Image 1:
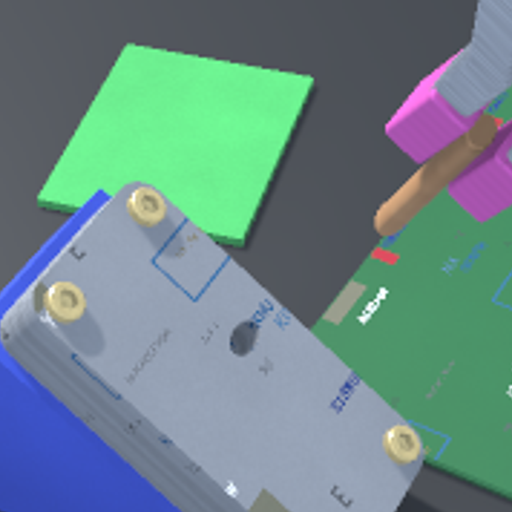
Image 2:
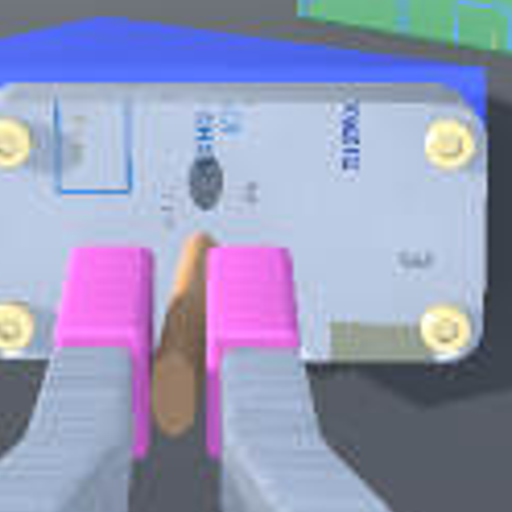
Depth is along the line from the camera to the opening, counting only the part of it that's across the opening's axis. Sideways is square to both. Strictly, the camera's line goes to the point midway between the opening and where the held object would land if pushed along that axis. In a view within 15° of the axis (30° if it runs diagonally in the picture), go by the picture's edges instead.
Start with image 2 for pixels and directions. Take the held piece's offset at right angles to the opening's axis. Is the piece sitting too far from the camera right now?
No

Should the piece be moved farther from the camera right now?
Yes

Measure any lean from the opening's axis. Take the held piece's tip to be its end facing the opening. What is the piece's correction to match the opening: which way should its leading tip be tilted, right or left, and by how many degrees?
Left, 5 degrees

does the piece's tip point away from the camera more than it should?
no

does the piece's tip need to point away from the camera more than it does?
yes

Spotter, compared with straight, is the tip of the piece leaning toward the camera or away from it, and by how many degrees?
Toward the camera, 3°
